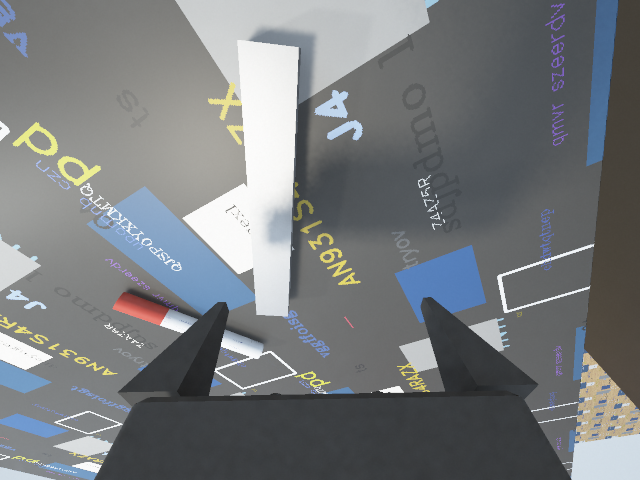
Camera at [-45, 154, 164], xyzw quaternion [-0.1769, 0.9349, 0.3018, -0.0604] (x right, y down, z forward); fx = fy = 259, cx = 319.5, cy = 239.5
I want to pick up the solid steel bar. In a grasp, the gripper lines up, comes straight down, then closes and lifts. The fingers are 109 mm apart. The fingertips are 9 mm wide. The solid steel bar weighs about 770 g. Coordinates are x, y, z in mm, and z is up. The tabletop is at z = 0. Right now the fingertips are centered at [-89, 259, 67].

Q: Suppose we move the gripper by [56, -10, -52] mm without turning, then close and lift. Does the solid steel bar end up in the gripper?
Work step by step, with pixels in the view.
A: Open fingertips: [167, 213] and [333, 209]
Their height above the table: 15 mm
Way in: clear.
The fingers overlap it by 4 mm from their tips.
Width at the pads: 27 mm
Once gripped, the pads press on it head-on.
Weight: about 770 g
Center of mass: [272, 216], 8 mm horizontally from the middle of where it's gripped
The pads can hold that.
Answer: Yes.

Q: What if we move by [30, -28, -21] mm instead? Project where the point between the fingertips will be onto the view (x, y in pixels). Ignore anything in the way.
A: [291, 227]

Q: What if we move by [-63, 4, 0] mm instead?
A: [415, 332]

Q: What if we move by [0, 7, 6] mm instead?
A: [319, 320]

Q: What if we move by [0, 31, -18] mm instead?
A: [306, 311]
